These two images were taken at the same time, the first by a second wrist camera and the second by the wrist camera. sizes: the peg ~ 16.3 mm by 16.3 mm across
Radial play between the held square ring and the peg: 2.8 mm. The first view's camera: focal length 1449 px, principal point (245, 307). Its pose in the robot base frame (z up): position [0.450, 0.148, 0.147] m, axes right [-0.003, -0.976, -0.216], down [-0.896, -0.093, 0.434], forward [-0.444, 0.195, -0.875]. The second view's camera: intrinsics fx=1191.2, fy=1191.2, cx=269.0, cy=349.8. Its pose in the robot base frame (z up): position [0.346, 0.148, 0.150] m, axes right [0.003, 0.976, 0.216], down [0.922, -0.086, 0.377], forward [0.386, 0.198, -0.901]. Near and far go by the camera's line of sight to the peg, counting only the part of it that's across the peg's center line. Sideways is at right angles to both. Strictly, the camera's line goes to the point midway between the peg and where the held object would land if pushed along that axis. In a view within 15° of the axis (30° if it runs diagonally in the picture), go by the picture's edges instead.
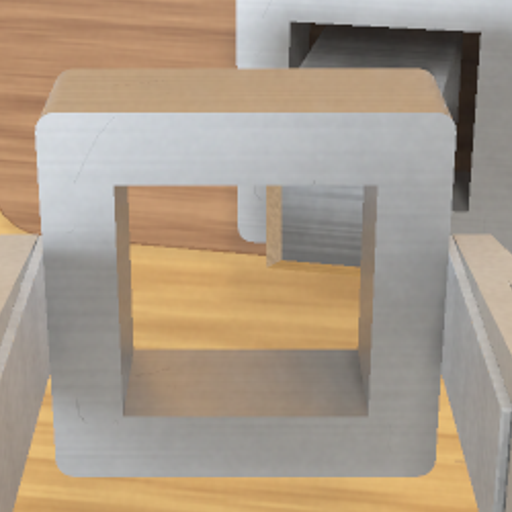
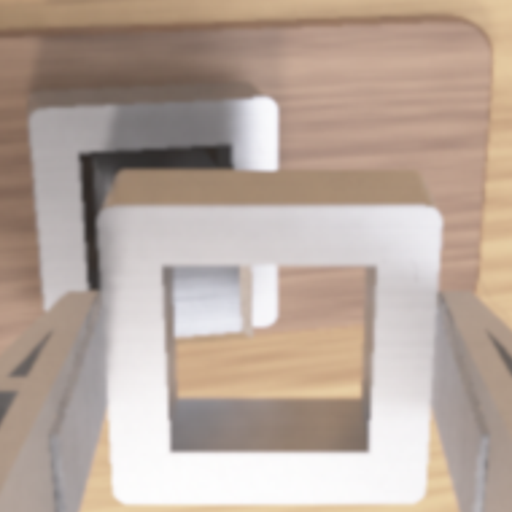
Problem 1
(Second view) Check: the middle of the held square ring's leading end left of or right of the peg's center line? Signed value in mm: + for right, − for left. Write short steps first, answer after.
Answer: Leading end at (269, 313), peg at (190, 288)
Gap along the axis ≈ 10.6 mm
Pushed straight on, it lands at (250, 283)
Its miss has a component of 55.2 px right
Scale that way ≈ 8.15 px/mm
Offset = 55.2 / 8.15 = 6.8 mm
=> 6.8

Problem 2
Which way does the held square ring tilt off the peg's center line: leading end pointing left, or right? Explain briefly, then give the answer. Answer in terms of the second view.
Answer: Leading end at (269, 313)
10 mm back along its center line: (269, 349)
If it were straight, that would be at (289, 345)
The difference has a component of 19.3 px left
At about 9.29 px/mm, that's 19.3 / 9.29 = 2.1 mm
Its rear end leans asin(2.1 / 10) = 12° that way, so its leading end points right
=> right
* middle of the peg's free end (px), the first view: (342, 209)
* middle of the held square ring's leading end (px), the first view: (245, 245)
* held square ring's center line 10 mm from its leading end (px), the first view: (245, 288)
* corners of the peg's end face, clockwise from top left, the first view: (282, 146), (406, 155), (400, 270), (281, 260)
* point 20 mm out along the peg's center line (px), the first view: (306, 295)
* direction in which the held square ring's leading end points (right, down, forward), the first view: [0.00, -0.42, 0.91]
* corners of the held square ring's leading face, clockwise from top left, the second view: (112, 168), (426, 168), (410, 443), (128, 443)
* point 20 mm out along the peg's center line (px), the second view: (219, 349)
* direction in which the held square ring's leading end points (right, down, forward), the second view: [0.00, -0.42, 0.91]
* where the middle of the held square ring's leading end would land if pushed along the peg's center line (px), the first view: (268, 203)
